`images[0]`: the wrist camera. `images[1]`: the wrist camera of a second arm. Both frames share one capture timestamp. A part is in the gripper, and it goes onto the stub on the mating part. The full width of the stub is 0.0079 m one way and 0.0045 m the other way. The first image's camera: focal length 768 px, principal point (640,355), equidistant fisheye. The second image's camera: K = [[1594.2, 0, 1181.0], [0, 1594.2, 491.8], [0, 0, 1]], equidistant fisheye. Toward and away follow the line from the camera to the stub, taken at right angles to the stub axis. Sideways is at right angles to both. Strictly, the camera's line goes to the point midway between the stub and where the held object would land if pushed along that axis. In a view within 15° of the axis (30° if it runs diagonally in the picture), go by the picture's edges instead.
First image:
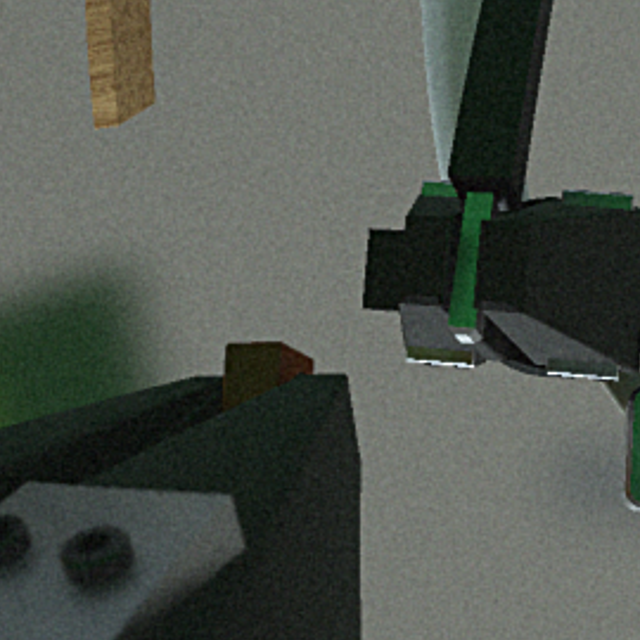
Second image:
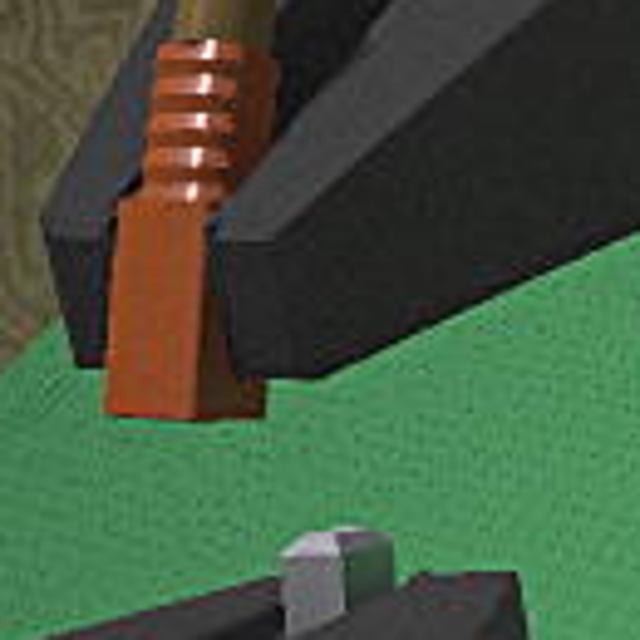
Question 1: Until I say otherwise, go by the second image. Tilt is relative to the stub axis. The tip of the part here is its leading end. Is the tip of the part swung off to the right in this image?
No.
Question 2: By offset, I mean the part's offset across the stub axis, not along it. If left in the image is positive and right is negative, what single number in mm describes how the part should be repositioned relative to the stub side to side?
-11 mm
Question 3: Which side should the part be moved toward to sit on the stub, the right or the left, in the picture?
right
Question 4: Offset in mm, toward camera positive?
-30 mm
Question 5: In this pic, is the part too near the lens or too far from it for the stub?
Too far
